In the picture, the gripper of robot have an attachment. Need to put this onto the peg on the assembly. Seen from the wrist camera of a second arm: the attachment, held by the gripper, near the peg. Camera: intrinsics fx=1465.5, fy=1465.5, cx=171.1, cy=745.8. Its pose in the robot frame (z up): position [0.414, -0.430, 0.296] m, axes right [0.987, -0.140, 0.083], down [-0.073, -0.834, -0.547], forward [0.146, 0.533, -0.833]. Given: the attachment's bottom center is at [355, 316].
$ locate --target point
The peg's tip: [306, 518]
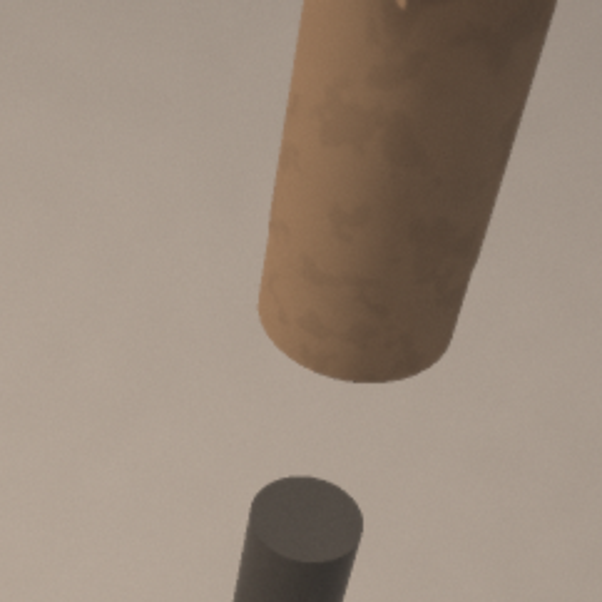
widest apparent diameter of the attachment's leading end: 197 px
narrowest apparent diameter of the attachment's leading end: 130 px
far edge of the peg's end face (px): [316, 477]
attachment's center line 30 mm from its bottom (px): [424, 18]
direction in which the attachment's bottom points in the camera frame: [-0.08, 0.54, 0.84]
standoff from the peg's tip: 28.8 mm
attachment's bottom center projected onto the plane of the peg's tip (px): [307, 518]
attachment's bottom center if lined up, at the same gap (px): [354, 316]
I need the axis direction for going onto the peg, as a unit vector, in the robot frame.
[0.00, 0.00, -1.00]
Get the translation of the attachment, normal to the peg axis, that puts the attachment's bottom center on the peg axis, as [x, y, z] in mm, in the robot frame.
[-0.1, 0.0, 0.0]
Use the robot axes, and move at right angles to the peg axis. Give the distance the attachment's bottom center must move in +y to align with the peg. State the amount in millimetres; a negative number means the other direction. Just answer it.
0.0
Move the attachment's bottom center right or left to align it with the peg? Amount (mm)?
left, 0.1 mm
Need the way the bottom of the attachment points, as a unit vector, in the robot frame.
[0.01, 0.00, -1.00]
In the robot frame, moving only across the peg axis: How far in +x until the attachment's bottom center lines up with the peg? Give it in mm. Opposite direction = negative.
-0.1
